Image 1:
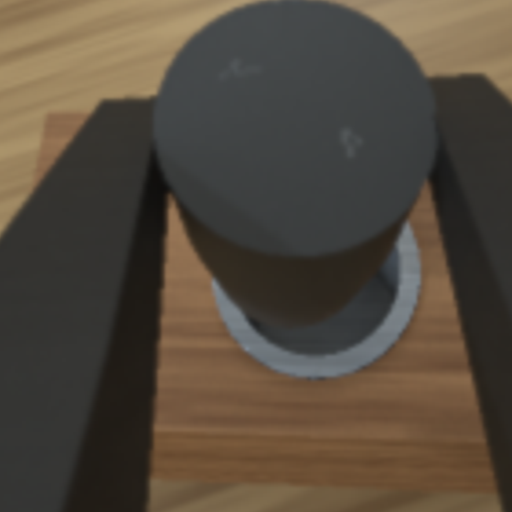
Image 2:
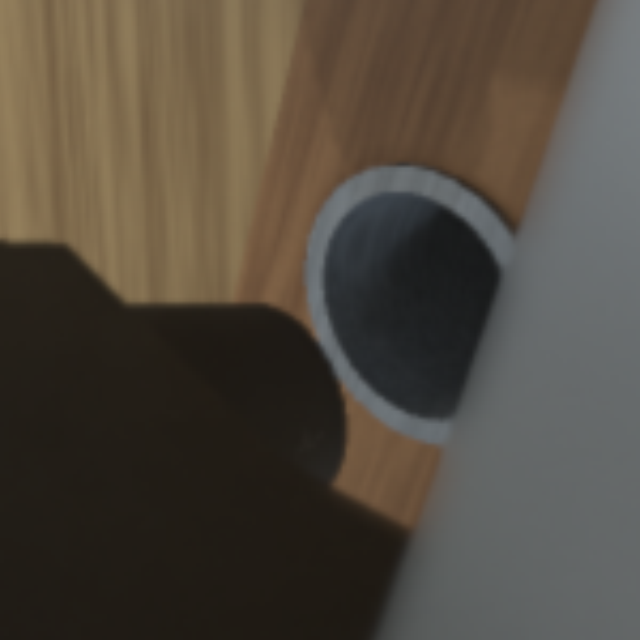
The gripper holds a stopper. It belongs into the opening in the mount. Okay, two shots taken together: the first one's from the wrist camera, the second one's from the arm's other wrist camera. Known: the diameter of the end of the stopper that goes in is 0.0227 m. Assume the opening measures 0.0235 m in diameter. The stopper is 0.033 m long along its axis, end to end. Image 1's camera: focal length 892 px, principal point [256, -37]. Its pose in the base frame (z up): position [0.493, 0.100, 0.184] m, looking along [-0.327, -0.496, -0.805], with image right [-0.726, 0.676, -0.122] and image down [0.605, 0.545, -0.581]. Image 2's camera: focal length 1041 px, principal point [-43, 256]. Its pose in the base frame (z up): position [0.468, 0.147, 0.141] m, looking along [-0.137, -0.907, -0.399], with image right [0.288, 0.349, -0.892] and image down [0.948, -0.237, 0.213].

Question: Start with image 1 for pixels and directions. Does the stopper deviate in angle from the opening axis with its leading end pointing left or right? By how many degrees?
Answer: 6° left

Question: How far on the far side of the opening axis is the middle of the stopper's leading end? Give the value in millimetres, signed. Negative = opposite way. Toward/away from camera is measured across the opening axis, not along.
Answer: -4.0

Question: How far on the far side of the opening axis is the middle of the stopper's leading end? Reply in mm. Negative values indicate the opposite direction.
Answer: -4.0
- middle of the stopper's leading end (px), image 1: [289, 244]
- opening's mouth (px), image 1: [314, 265]
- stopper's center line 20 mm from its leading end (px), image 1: [292, 175]
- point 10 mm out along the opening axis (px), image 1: [309, 240]
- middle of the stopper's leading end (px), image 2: [266, 403]
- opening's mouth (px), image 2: [410, 306]
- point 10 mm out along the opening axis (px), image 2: [335, 331]
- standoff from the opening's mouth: 22.0 mm
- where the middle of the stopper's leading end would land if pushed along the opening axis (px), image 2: [441, 342]
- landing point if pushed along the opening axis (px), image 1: [304, 298]
